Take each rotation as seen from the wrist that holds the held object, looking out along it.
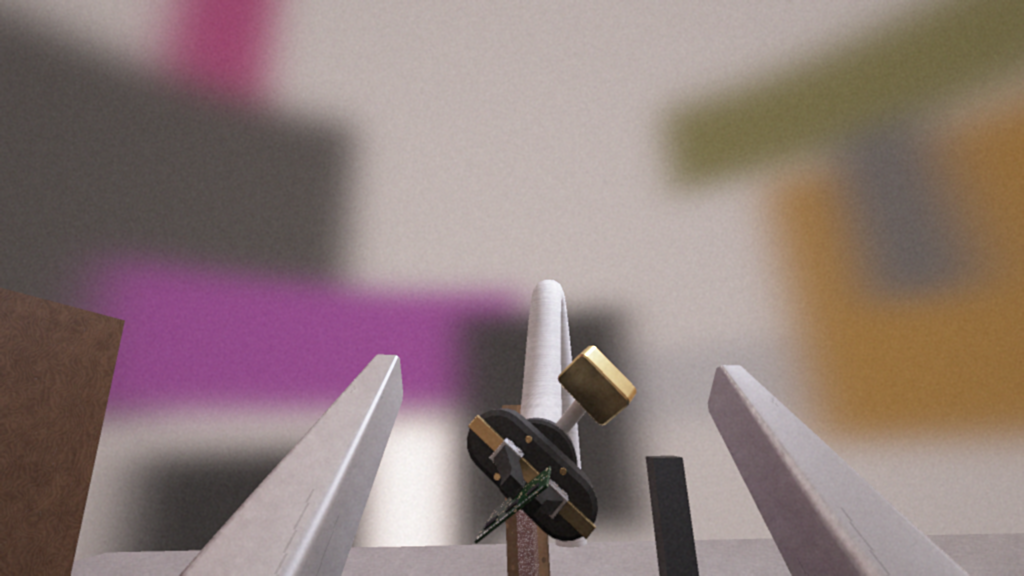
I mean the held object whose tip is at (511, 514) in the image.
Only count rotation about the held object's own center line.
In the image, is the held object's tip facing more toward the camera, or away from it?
toward
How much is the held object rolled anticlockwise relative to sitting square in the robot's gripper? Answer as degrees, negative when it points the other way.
11.7
